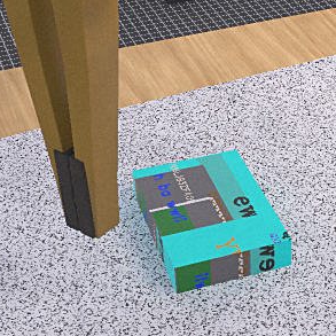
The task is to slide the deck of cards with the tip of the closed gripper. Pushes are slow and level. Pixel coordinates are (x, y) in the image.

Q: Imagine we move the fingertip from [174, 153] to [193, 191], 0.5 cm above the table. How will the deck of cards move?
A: It slides along with almost no turn.
